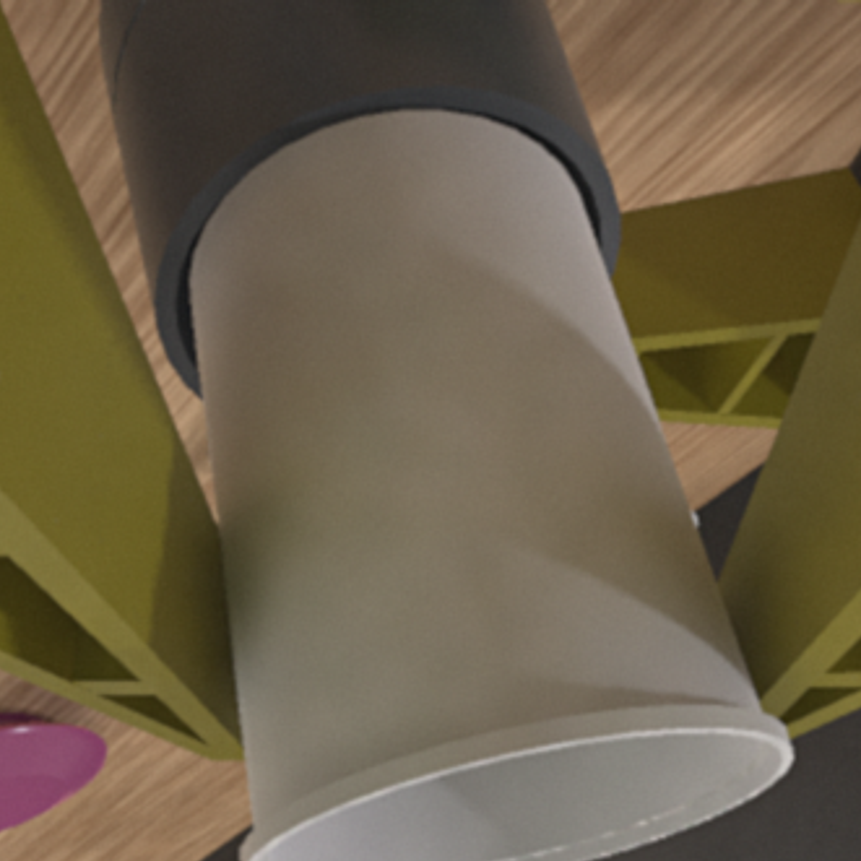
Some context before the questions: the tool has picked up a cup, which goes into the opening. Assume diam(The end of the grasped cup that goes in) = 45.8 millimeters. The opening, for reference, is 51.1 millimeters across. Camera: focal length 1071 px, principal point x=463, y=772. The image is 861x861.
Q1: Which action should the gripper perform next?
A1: Tilt the cup's tail end 2° to the right, pivoting on its leading end. Move the cup 3.6 mm further from the camera. Then guide it straight in.
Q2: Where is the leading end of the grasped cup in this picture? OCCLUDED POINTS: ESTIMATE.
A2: x=393, y=286
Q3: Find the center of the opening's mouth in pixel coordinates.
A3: x=394, y=300
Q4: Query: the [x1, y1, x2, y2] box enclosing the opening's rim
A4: [177, 108, 601, 434]
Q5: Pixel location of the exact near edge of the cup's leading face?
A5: x=346, y=121
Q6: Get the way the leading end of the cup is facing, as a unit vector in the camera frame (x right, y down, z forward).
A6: [-0.21, -0.94, 0.27]
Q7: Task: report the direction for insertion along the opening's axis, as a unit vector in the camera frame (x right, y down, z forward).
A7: [-0.25, -0.93, 0.27]
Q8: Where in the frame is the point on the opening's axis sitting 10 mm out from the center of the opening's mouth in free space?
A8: x=414, y=370
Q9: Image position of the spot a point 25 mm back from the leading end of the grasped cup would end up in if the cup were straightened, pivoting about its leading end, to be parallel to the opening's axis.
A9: x=446, y=471
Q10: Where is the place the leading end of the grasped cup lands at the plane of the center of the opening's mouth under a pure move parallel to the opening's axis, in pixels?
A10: x=390, y=278
